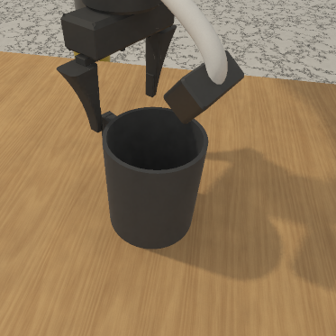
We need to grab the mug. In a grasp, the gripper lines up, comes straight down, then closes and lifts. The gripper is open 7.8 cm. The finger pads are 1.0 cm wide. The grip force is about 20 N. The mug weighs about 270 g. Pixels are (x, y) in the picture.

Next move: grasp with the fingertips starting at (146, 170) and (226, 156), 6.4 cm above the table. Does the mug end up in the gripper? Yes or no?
Yes
